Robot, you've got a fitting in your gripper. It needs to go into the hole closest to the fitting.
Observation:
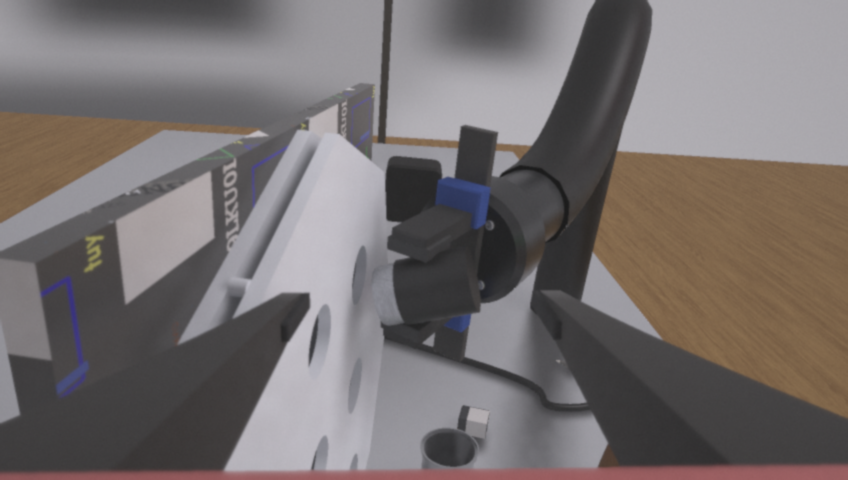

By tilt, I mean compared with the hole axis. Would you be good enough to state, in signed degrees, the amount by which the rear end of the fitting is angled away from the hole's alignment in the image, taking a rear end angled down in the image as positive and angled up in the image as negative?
-17.2°
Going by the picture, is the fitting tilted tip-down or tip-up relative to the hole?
tip-down
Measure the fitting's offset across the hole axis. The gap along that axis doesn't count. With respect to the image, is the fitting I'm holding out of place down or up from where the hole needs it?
down
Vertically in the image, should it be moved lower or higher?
Higher
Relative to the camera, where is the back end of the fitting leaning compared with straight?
Toward the camera
